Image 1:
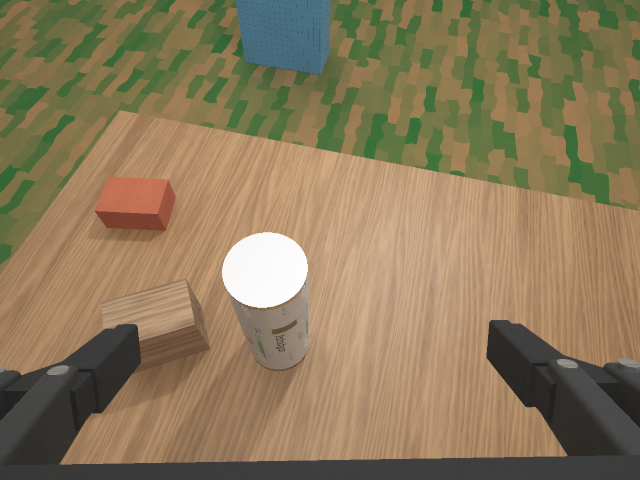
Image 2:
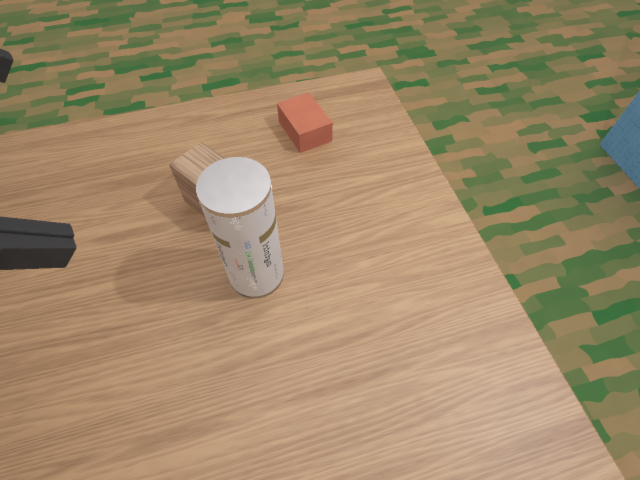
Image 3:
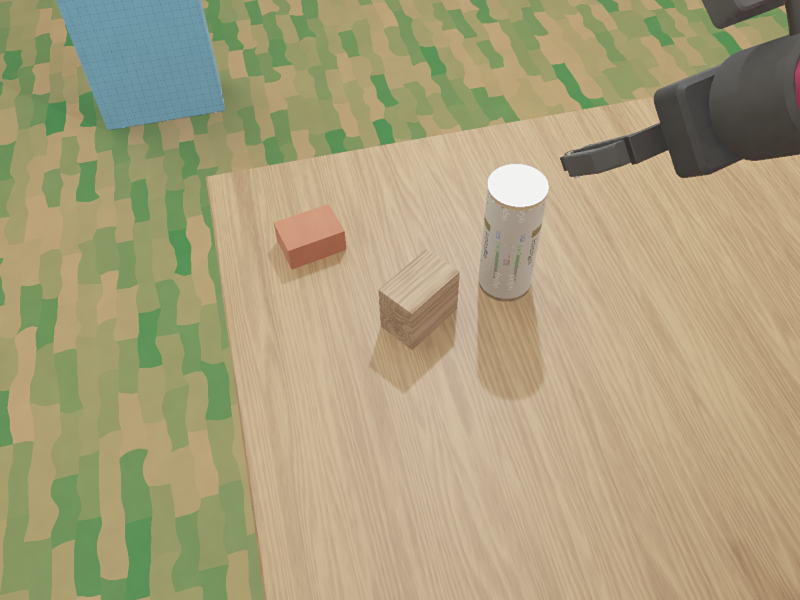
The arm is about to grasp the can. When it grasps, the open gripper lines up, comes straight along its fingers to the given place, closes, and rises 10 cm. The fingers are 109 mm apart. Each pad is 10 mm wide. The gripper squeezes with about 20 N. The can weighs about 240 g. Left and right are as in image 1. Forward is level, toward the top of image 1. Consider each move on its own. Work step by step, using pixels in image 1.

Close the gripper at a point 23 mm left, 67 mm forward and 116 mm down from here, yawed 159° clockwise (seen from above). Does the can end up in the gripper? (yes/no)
Open fingertips: [190, 329] and [358, 270]
Their height above the table: 126 mm
Way in: clear.
The fingers overlap it by 17 mm from their tips.
Width at the pads: 51 mm
Once gripped, the pads press on it about 5° from head-on.
Weight: about 240 g
Center of mass: [273, 310]
The pads can hold that.
Answer: yes

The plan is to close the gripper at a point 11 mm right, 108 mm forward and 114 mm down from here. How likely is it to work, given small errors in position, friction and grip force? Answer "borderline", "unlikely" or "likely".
Open fingertips: [250, 242] and [413, 240]
Their height above the table: 127 mm
Way in: a finger hits the can at [238, 257].
Answer: unlikely

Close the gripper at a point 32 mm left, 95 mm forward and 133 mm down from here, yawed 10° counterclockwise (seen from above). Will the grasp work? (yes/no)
Open fingertips: [188, 285] and [346, 259]
Their height above the table: 108 mm
Way in: clear.
The fingers overlap it by 42 mm from their tips.
Width at the pads: 52 mm
Once gripped, the pads press on it head-on.
Weight: about 240 g
Center of mass: [273, 310]
The pads can hold that.
Answer: yes

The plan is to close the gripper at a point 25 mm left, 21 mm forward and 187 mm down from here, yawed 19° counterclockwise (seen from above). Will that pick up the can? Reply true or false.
Open fingertips: [202, 431] and [351, 375]
Their height above the table: 54 mm
Way in: clear.
Between the pads: nothing. They close 45 mm to the side of it.
Answer: false

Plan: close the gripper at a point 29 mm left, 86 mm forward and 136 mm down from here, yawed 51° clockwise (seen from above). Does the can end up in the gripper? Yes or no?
Open fingertips: [228, 235] and [324, 347]
Their height above the table: 105 mm
Way in: clear.
The fingers overlap it by 41 mm from their tips.
Width at the pads: 52 mm
Once gripped, the pads press on it head-on.
Weight: about 240 g
Center of mass: [273, 310]
The pads can hold that.
Answer: Yes

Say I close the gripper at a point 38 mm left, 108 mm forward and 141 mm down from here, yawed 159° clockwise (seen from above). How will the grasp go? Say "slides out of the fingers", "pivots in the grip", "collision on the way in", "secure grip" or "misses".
Open fingertips: [187, 287] and [332, 239]
Their height above the table: 100 mm
Way in: clear.
The fingers overlap it by 8 mm from their tips.
They meet a corner or a slope.
That's too steep for friction to hold.
Answer: slides out of the fingers
